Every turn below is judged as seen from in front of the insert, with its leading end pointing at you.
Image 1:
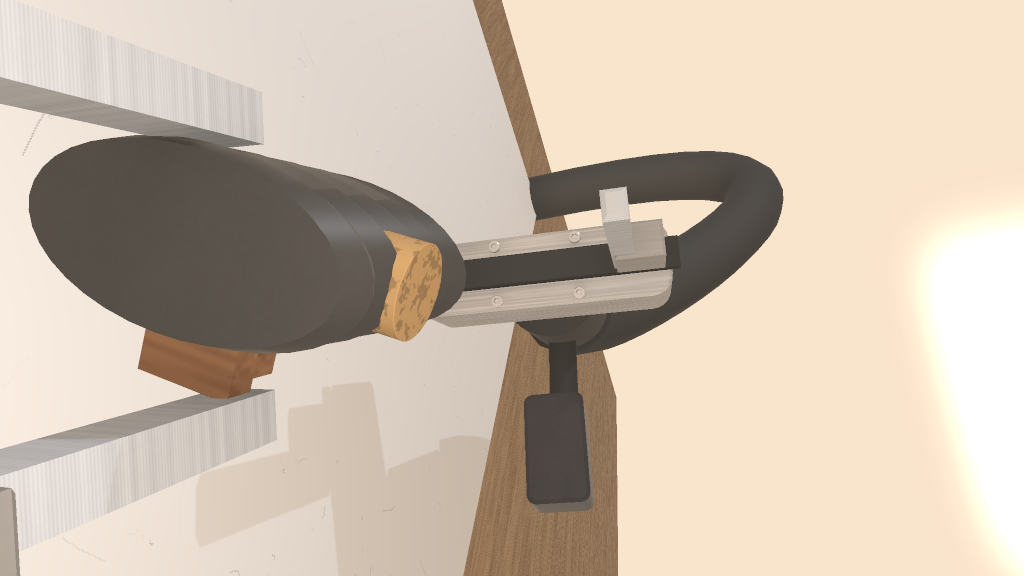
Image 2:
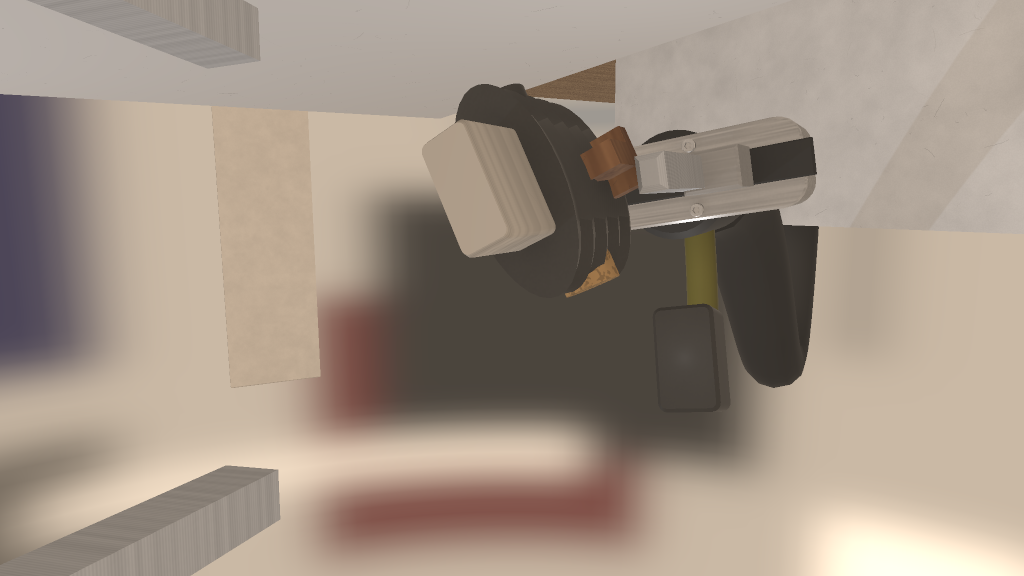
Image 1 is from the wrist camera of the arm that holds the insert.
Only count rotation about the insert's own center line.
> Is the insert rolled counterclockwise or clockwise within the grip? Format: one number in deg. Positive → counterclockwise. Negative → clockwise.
+17

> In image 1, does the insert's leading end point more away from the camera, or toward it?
Away
